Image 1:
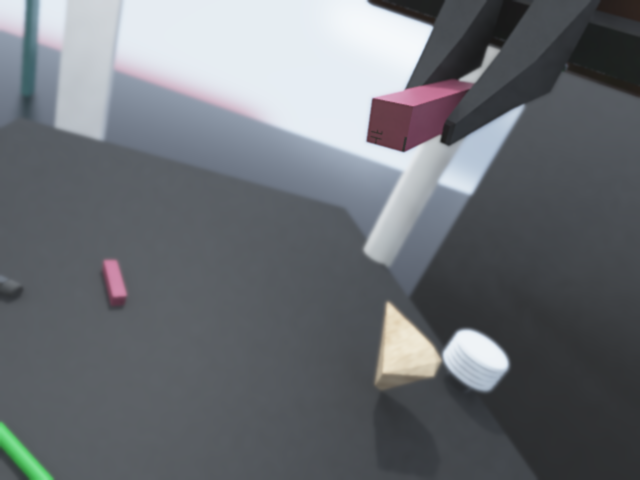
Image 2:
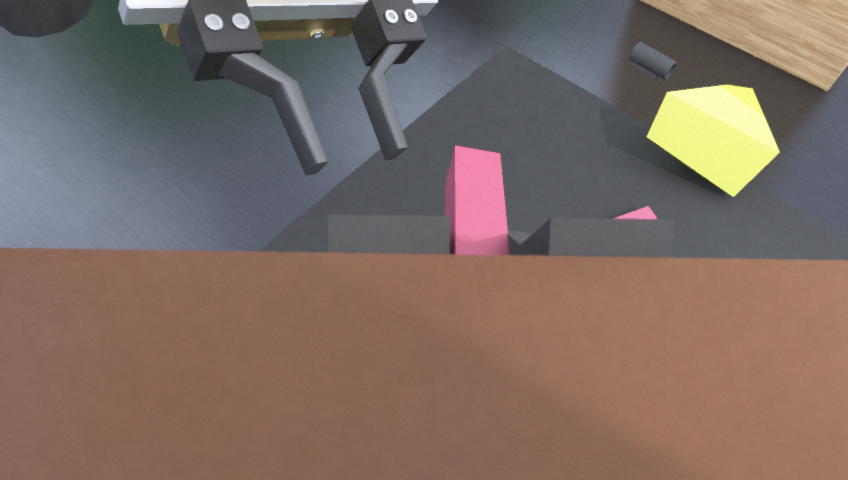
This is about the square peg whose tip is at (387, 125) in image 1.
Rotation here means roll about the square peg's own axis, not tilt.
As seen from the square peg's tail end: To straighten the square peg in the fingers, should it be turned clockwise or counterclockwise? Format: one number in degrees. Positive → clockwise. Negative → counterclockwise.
-10.8
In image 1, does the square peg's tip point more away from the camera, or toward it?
toward
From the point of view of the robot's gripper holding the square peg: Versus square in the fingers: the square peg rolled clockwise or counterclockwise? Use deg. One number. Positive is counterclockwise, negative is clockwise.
-10.8
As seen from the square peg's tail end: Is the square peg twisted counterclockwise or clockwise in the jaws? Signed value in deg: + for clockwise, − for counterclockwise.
10.8
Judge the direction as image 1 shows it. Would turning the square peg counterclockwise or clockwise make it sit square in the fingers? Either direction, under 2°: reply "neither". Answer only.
clockwise
